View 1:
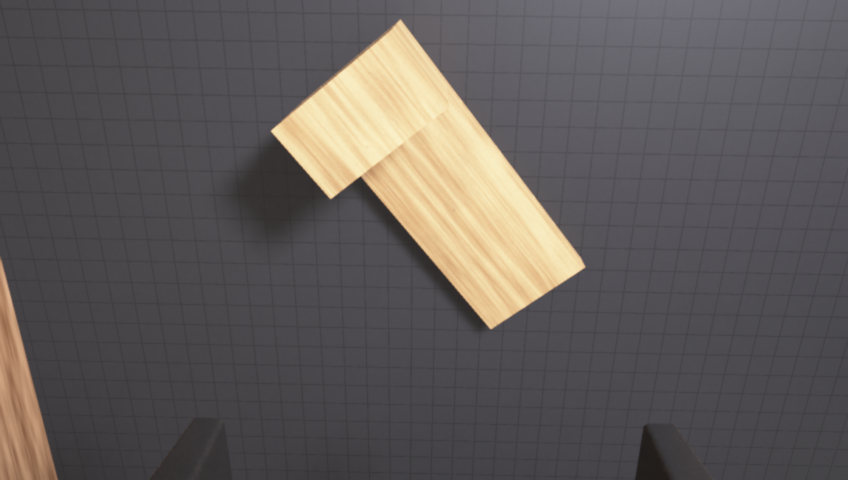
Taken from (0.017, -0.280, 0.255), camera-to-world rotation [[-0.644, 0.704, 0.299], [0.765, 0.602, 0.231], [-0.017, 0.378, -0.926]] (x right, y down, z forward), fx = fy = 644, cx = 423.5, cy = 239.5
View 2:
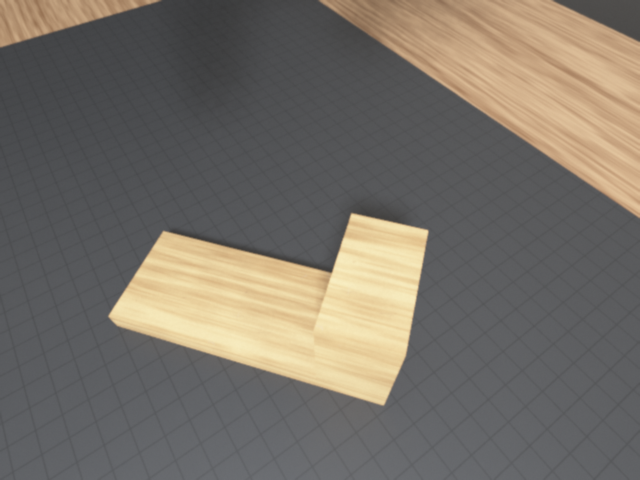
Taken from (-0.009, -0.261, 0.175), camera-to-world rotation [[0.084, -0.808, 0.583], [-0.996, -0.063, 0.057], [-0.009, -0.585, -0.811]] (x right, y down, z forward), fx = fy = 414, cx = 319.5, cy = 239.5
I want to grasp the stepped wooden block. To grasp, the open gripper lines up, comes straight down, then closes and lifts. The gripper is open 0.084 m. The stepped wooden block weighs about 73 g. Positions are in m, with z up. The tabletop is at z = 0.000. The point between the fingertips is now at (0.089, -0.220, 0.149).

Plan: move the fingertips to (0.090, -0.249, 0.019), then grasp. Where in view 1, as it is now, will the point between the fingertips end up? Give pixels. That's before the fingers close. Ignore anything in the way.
(373, 191)

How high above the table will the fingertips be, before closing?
0.019 m

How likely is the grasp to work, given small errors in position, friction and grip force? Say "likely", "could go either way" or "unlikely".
unlikely

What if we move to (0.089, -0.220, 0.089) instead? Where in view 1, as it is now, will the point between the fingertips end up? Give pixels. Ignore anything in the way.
(432, 322)

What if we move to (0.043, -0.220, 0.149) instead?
(592, 318)
